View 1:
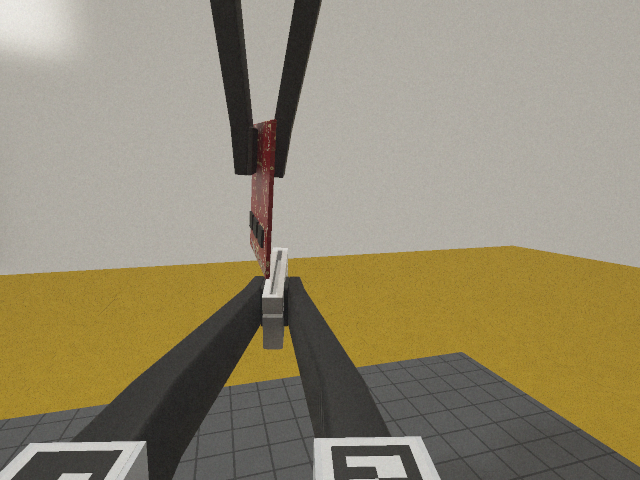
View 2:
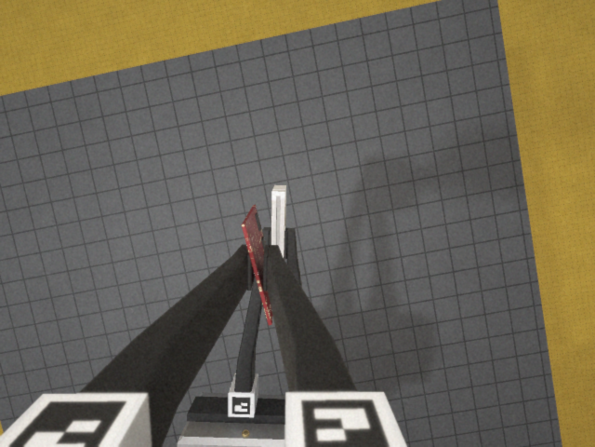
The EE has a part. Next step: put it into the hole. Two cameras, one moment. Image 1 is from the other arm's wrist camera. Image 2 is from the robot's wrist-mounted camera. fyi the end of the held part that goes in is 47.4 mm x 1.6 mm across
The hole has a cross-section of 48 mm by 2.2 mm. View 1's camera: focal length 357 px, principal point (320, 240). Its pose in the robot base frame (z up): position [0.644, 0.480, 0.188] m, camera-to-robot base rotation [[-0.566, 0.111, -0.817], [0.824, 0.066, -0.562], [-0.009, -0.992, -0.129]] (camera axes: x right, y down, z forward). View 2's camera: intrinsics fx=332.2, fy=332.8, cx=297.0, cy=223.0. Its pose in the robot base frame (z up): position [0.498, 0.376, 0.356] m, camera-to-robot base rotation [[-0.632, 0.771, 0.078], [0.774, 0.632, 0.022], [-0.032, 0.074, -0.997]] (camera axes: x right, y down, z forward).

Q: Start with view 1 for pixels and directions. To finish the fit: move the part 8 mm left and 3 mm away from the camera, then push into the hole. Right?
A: No. That move goes the wrong way. Tilt the part's tail end 3° left and 4° toward the camera, pivoting on its leading end. Twist it 15° clockwise, as seen from its tail end. Move the part 8 mm right and 3 mm away from the camera. Then push it straight in.

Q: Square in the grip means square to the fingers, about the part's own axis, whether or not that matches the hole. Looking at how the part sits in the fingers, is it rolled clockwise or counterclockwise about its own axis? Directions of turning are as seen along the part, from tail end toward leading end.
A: counterclockwise
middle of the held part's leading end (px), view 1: (258, 259)
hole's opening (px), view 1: (277, 268)
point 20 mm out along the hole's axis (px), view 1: (276, 225)
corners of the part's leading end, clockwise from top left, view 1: (250, 244), (253, 244), (269, 278), (265, 278)
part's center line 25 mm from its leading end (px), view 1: (260, 201)
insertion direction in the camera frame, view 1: [-0.03, 0.94, 0.33]
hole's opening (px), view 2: (277, 234)
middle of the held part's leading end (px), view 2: (264, 242)
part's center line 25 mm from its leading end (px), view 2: (261, 255)
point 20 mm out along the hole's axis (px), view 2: (275, 245)
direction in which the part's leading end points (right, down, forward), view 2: [-0.04, -0.20, 0.98]
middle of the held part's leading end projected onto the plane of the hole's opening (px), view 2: (265, 239)
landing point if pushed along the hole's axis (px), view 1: (258, 271)

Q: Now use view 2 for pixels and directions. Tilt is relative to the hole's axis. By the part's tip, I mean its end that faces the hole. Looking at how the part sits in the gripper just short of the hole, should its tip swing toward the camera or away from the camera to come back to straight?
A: Its tip should swing 5° toward the camera.

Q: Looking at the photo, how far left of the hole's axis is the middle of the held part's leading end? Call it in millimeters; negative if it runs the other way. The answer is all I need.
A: 7

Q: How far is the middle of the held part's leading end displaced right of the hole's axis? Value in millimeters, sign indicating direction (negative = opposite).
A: -7

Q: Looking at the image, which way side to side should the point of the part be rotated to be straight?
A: Right

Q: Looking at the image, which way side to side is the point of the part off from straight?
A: Left
